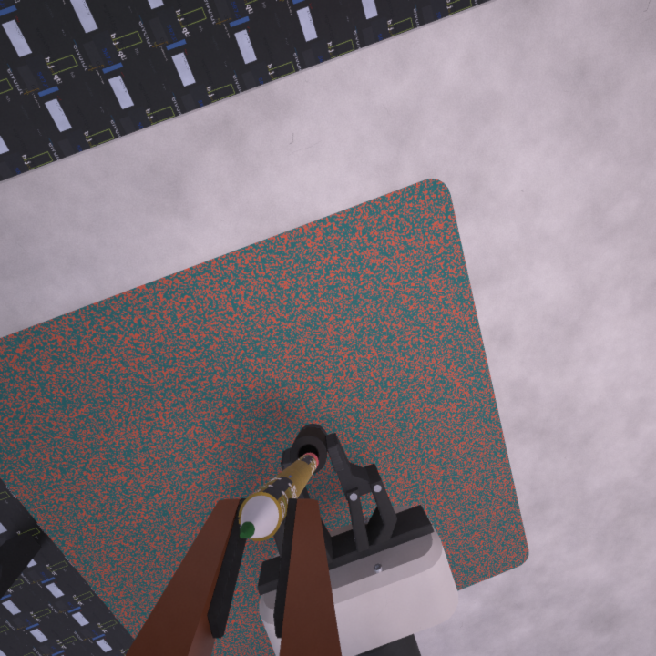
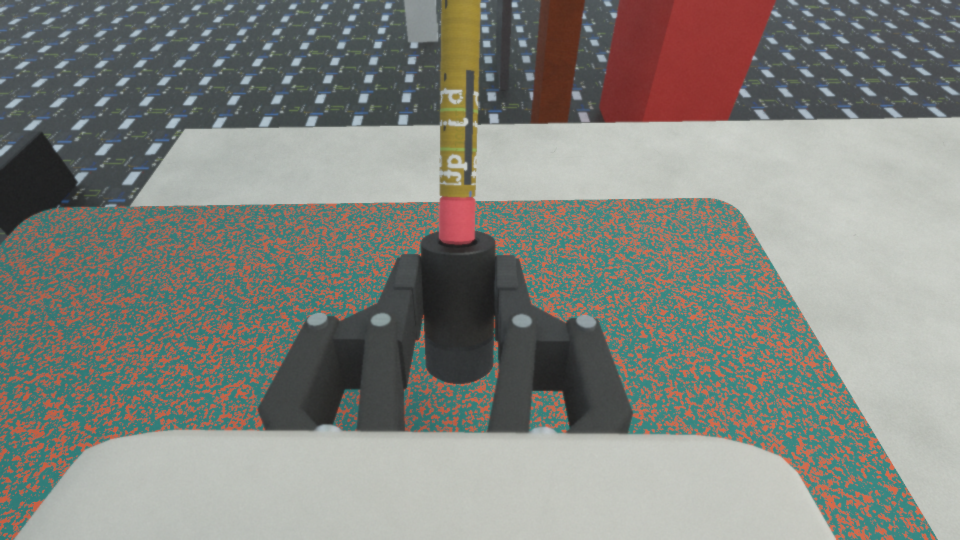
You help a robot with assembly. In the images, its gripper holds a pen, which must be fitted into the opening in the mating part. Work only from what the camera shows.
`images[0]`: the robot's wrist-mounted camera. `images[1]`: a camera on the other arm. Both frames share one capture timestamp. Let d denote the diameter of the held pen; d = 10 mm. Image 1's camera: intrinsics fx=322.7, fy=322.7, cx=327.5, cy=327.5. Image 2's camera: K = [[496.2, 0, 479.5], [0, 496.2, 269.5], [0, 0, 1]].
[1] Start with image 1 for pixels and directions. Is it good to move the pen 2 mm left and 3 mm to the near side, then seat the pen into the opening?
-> No. Swing the pen's back end 4.2 degrees right and 8.6 degrees to the far side, pivoting on its leading end. Then make that move, and slide it straight in.
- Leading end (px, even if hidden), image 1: [309, 461]
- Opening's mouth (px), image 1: [308, 455]
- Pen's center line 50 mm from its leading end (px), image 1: [298, 474]
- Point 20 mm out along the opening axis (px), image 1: [305, 465]
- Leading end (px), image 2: [456, 241]
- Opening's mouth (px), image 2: [458, 240]
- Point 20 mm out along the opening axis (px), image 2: [457, 171]
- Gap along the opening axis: 1 mm
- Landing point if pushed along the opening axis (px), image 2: [456, 244]
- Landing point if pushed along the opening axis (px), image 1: [309, 461]
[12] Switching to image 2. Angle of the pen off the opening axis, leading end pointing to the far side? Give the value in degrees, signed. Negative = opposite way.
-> -9.4
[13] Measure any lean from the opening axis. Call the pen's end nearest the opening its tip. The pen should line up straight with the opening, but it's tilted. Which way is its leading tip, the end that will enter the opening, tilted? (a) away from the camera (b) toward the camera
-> b
